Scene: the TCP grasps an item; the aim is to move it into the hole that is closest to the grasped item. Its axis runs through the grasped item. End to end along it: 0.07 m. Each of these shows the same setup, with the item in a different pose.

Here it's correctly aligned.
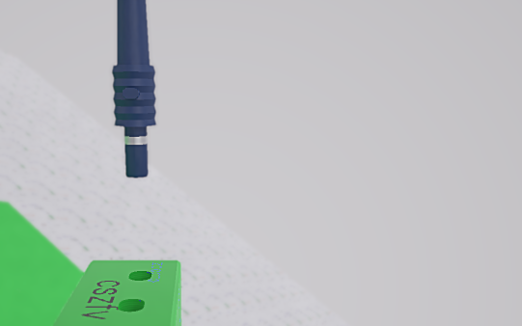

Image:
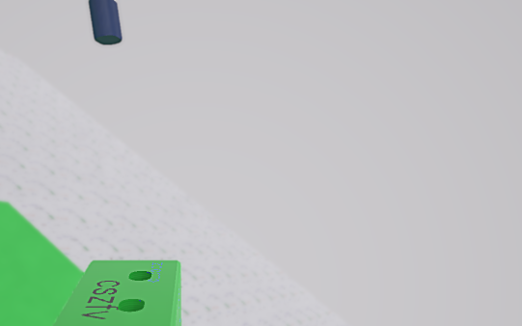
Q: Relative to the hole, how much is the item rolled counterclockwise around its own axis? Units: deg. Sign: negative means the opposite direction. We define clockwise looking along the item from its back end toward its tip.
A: -14
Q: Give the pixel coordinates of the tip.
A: [108, 40]
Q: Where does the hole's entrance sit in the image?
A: [140, 275]
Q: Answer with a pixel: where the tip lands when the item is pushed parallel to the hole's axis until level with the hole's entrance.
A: [119, 282]
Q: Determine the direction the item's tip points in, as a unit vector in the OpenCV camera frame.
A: [0.14, 0.98, 0.13]

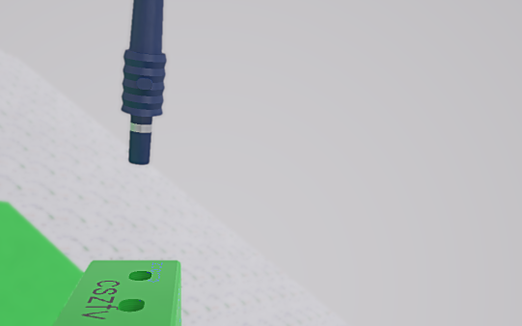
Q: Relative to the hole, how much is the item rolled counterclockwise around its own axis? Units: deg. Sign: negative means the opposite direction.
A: 6
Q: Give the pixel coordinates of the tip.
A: [138, 161]
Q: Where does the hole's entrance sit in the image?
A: [140, 275]
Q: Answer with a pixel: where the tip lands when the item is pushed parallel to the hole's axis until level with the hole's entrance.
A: [142, 272]
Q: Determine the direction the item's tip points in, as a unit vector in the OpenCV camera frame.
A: [-0.10, 0.90, 0.42]

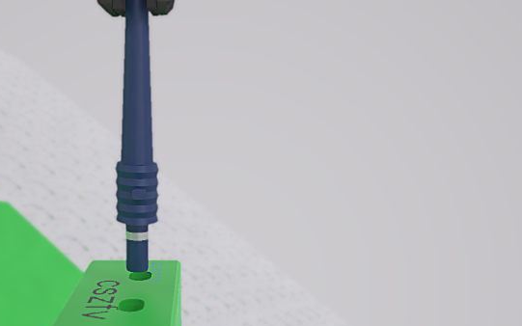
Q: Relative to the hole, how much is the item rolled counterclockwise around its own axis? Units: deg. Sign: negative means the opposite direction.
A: 8
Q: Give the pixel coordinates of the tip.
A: [137, 268]
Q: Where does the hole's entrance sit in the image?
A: [140, 275]
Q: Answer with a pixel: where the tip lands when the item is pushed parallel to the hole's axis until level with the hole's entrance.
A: [137, 284]
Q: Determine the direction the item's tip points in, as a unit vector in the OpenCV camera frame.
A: [-0.03, 0.95, 0.30]
